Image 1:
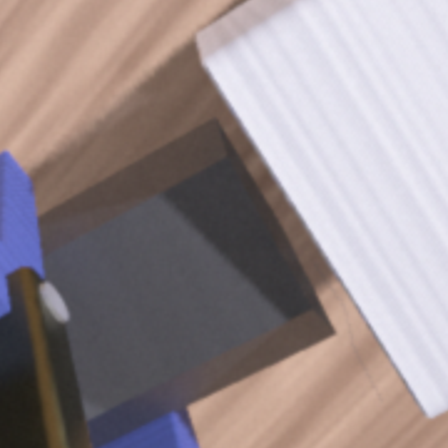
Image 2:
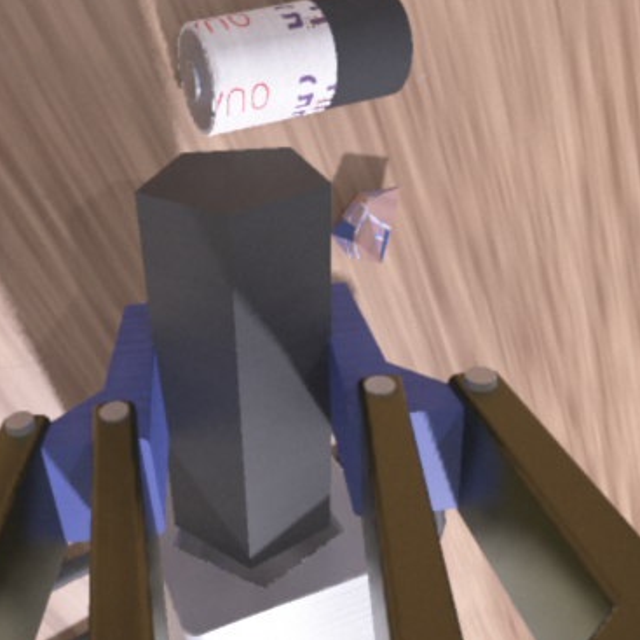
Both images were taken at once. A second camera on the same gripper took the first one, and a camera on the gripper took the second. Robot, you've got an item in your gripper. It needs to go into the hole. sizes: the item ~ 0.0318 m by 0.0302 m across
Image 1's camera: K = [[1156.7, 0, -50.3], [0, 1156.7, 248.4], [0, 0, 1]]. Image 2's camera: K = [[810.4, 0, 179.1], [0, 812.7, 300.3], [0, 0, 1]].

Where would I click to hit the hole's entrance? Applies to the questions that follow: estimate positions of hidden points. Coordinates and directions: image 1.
[297, 205]
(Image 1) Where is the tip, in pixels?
[274, 226]
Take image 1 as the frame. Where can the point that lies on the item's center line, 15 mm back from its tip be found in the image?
[166, 282]
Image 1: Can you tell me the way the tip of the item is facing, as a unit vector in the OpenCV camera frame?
[0.83, -0.47, -0.30]
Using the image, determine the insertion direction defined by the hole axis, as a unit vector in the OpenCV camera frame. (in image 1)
[0.81, -0.51, -0.29]
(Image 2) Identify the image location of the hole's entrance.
[255, 517]
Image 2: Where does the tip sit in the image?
[252, 507]
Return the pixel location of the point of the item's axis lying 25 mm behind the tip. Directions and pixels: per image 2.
[246, 411]
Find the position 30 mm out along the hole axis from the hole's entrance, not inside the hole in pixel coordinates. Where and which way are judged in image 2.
[244, 405]
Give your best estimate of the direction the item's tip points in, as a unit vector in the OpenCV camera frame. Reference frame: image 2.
[0.09, 0.87, 0.48]
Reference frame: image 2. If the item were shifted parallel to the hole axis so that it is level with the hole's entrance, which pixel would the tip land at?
[253, 520]
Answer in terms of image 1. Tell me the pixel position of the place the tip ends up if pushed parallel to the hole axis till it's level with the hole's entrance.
[300, 211]
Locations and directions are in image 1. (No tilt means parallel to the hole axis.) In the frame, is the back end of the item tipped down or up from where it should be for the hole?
up
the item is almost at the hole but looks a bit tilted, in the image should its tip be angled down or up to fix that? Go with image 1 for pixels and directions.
its tip should be angled up.
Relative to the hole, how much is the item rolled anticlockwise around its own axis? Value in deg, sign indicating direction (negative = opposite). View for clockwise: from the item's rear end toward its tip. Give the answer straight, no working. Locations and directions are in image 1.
-6
